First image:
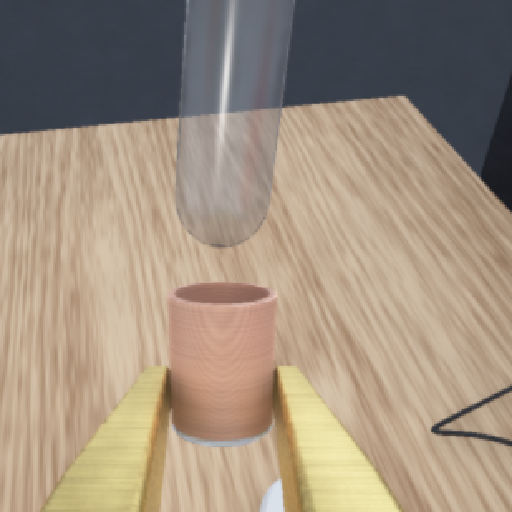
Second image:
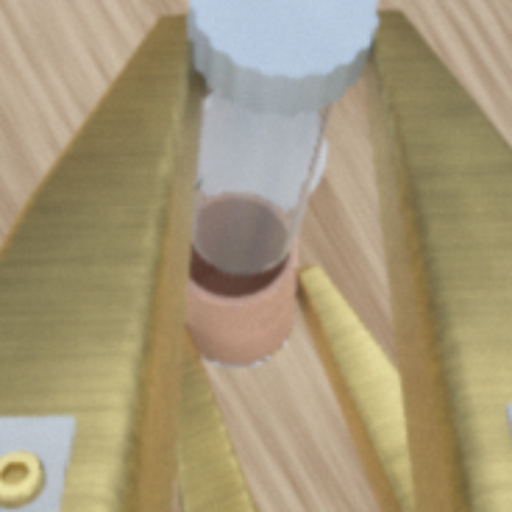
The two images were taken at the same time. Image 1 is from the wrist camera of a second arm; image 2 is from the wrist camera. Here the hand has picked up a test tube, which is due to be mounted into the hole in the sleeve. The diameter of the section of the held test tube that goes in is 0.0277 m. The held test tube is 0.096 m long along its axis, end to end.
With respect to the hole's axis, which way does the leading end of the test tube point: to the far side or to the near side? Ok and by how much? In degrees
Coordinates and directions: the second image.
Far side, 0.4 degrees
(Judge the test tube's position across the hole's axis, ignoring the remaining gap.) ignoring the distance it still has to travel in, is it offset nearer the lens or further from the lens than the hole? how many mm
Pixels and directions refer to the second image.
nearer the lens, 7.3 mm
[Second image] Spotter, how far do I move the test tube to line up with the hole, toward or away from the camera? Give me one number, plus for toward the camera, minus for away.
-7.3 mm
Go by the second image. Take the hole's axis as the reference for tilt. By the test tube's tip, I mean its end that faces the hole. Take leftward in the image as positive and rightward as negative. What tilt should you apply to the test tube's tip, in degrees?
-6.0°
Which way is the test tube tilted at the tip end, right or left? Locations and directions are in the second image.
Left
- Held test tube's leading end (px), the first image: (217, 245)
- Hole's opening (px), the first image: (222, 292)
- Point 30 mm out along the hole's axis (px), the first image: (222, 193)
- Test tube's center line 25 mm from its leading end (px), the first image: (226, 156)
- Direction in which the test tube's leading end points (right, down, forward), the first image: [-0.10, 0.91, 0.41]
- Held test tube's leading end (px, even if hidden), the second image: (239, 243)
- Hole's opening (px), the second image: (234, 246)
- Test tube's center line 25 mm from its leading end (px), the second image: (248, 195)
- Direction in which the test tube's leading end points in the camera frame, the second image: [-0.13, 0.56, 0.82]
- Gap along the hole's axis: 15.7 mm
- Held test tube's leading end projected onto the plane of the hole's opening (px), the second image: (240, 270)
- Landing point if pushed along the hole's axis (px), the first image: (218, 297)
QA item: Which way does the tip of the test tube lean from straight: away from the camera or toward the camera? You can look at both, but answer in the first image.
The tip leans 2.4° away from the camera.
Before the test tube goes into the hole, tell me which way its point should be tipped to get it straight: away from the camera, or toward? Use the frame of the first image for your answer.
Toward
